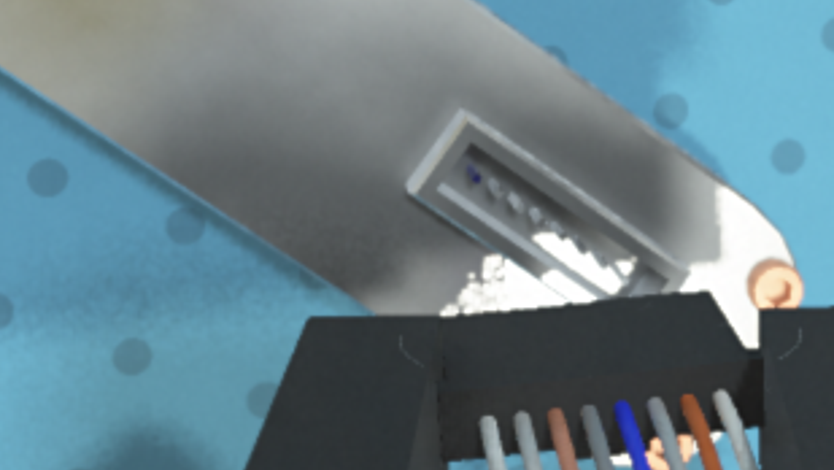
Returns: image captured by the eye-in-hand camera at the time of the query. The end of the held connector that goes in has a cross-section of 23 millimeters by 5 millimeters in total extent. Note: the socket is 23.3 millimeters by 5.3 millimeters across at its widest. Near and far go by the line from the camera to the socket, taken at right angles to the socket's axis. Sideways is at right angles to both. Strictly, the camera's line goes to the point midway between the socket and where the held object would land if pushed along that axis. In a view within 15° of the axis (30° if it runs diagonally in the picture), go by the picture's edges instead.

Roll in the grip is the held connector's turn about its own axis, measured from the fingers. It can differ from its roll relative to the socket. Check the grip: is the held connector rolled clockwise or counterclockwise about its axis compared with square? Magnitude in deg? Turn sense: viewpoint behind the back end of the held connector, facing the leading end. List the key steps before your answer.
Across its leading end, its midline runs from [439, 342] to [710, 314]
Square in the fingers, that would run from [439, 340] to [710, 317]
So it's rolled about 1° counterclockwise
=> 1° counterclockwise

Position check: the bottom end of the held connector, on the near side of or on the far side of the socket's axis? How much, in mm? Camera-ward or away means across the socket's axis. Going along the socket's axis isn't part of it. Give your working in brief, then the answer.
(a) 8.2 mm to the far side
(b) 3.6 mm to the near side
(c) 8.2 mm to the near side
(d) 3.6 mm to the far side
Leading end at [576, 328], socket at [555, 235]
Gap along the axis ≈ 11.6 mm
Pushed straight in, it lands at [550, 283]
Its miss has a component of 37.2 px to the far side
Scale that way ≈ 10.36 px/mm
Offset = 37.2 / 10.36 = 3.6 mm
=> d

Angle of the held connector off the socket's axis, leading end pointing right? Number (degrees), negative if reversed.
5

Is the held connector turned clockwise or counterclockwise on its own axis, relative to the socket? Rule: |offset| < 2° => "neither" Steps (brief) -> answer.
Across its leading end, its midline runs from [439, 342] to [710, 314]
Matched to the socket, that would run from [467, 254] to [682, 400]
So it's rolled about 40° counterclockwise
=> Counterclockwise

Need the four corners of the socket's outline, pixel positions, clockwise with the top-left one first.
[471, 141], [669, 280], [636, 326], [436, 189]

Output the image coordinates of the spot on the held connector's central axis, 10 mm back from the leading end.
[595, 384]

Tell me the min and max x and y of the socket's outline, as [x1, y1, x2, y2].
[436, 141, 669, 326]

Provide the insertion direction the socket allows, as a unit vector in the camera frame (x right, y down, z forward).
[-0.17, -0.08, 0.98]

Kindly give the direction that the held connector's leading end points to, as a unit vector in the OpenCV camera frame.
[-0.11, -0.14, 0.98]

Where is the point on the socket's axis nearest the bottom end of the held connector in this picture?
[581, 276]
